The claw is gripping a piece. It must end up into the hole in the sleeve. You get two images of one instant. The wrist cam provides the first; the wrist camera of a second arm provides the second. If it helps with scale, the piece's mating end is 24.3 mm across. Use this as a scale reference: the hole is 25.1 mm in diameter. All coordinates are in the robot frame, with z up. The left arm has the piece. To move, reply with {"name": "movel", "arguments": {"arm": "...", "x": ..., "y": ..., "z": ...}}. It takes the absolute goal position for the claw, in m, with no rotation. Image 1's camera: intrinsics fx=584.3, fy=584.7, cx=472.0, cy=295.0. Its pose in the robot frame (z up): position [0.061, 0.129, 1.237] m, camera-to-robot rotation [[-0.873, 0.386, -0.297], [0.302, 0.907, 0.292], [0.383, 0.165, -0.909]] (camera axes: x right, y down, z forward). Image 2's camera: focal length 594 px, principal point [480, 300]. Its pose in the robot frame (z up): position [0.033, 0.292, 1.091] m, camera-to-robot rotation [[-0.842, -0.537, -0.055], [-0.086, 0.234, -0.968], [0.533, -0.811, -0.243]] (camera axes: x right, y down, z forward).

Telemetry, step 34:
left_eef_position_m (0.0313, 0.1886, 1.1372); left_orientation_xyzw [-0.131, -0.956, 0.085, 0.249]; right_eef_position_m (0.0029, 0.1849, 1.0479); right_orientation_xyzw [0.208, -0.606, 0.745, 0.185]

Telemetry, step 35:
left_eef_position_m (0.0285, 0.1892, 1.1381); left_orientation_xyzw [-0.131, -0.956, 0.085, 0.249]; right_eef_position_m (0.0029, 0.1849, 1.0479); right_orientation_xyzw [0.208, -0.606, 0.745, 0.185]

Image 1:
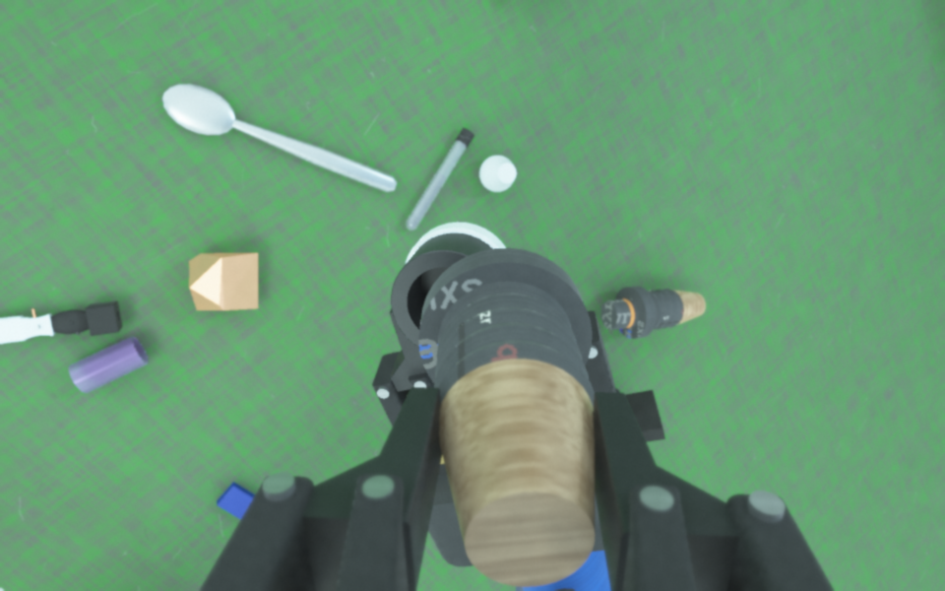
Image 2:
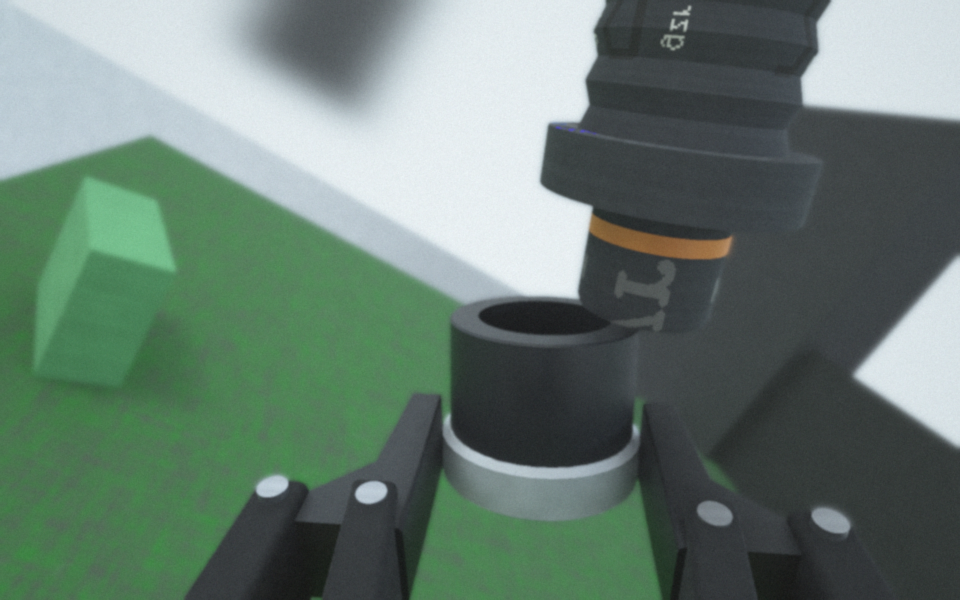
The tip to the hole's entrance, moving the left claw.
{"name": "movel", "arguments": {"arm": "left", "x": 0.0425, "y": 0.1896, "z": 1.1268}}
